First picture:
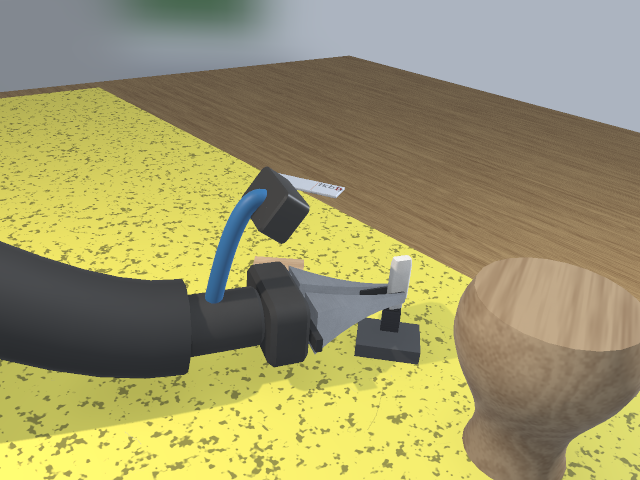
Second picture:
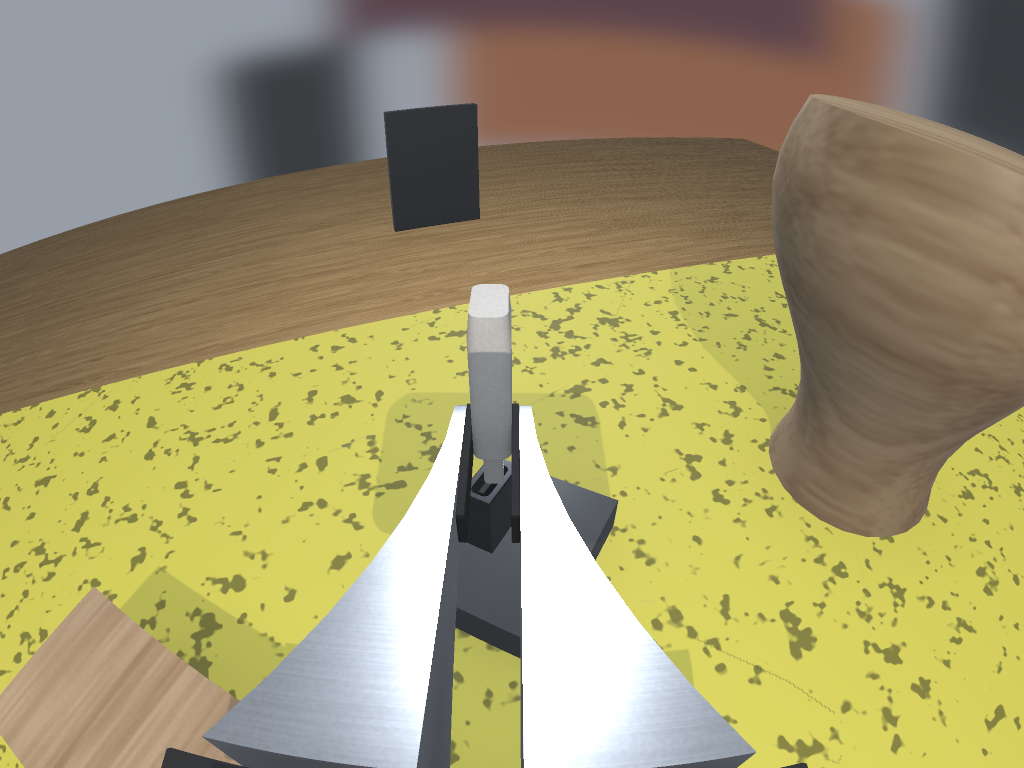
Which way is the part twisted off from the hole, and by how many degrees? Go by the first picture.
Counterclockwise, 28°

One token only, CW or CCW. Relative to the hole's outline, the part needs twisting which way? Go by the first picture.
CW

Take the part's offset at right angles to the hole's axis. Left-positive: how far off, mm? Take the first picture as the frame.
-2.4 mm
